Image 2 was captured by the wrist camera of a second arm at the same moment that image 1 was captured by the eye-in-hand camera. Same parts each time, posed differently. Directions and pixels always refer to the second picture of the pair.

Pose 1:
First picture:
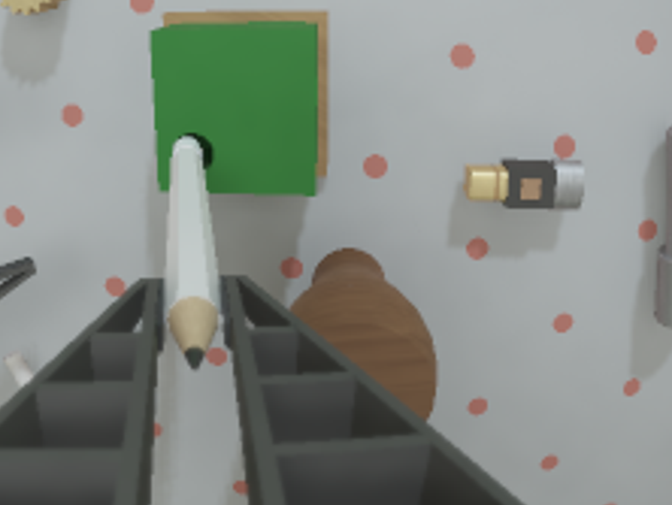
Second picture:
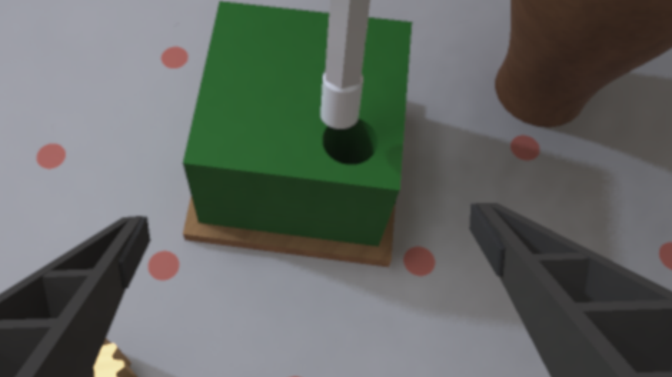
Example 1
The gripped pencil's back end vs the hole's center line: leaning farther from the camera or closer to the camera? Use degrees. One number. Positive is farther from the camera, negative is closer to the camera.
11.3

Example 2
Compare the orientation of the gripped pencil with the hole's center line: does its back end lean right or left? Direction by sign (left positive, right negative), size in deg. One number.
2.6
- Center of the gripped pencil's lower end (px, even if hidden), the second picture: (339, 117)
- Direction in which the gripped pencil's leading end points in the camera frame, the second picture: [0.01, 0.59, 0.81]

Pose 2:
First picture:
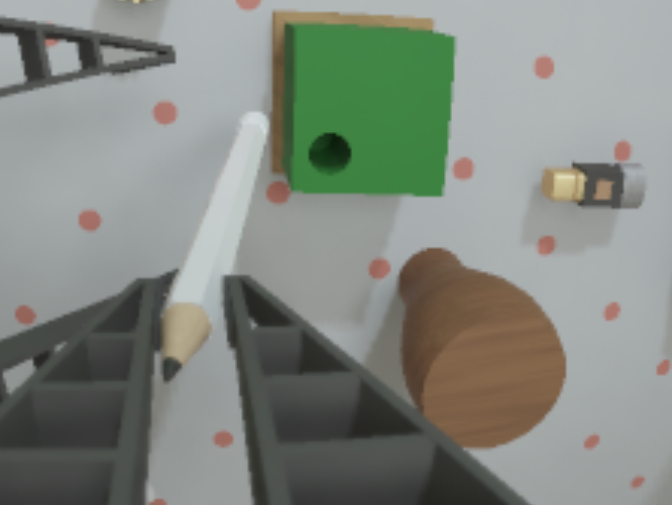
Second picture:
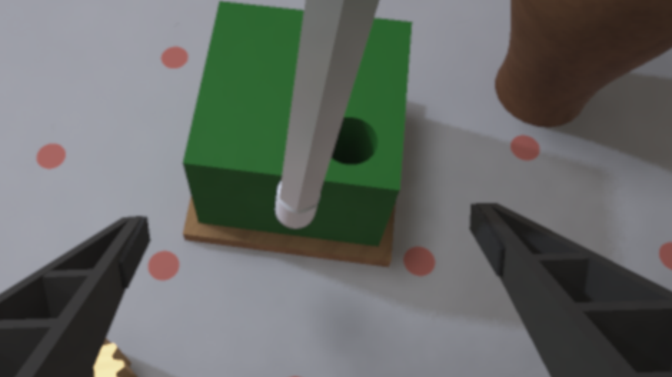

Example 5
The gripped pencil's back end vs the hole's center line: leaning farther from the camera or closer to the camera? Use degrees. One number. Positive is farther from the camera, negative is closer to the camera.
-7.2

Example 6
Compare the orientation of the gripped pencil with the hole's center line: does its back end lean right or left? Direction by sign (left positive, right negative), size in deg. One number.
-3.2
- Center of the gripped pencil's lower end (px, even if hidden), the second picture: (295, 210)
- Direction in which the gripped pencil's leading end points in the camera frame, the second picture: [-0.03, 0.29, 0.96]

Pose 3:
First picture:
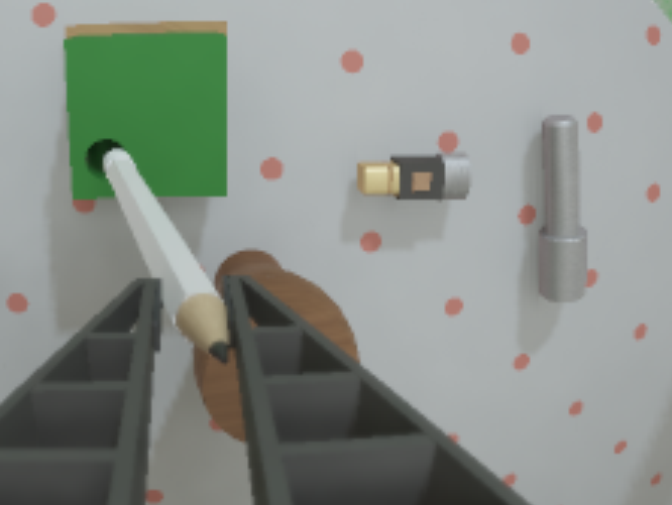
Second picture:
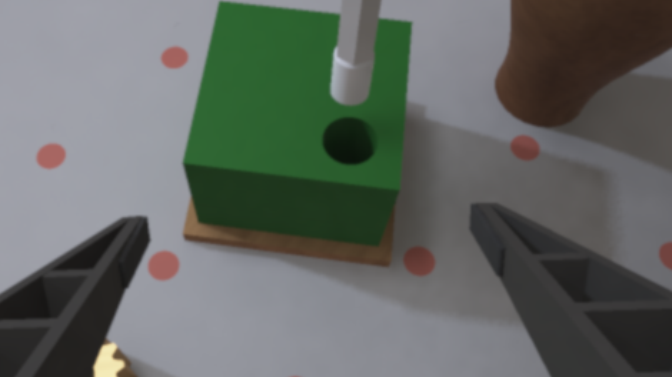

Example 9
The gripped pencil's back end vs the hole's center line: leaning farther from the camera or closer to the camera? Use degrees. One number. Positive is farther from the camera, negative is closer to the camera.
8.7

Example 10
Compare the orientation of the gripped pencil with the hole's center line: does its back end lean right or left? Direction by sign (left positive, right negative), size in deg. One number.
1.8
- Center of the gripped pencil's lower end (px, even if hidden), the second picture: (349, 93)
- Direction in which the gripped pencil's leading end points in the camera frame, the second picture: [0.01, 0.55, 0.83]

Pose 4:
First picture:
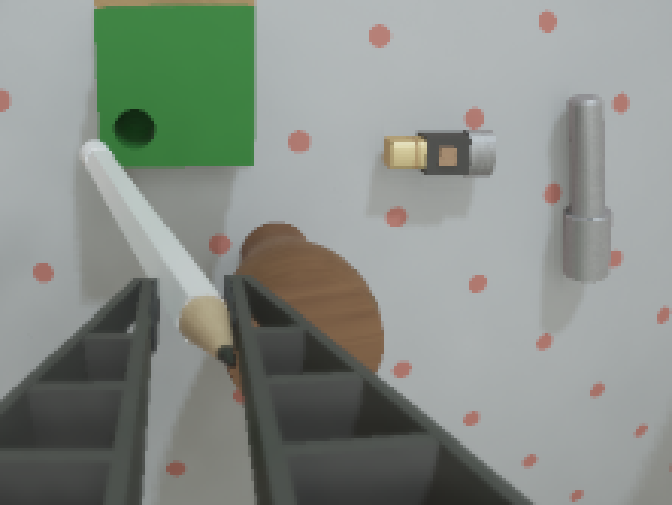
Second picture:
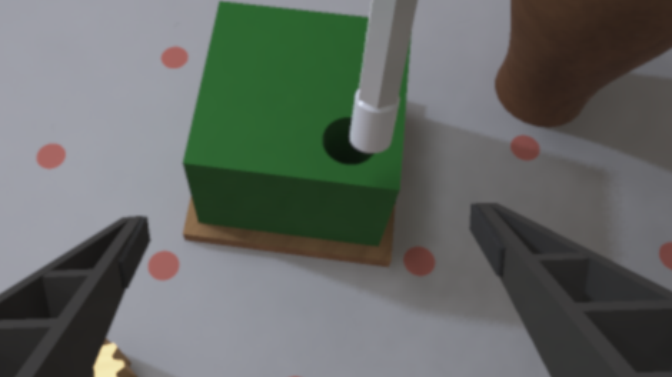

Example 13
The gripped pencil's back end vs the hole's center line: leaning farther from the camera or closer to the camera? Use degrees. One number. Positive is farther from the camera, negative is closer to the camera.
14.2
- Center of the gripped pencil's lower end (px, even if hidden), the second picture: (369, 141)
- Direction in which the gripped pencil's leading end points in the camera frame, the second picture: [-0.01, 0.63, 0.78]
